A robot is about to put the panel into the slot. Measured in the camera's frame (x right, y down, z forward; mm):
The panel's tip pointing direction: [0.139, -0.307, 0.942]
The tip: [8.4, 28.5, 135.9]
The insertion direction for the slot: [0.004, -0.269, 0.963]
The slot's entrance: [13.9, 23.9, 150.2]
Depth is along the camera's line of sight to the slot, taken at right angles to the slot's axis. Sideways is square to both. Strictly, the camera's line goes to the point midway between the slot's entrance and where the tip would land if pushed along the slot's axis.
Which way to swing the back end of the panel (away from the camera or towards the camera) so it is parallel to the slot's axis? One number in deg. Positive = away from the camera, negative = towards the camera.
-1
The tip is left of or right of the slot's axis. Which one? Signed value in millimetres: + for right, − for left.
-5.4
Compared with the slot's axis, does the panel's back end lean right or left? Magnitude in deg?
Left, 8°
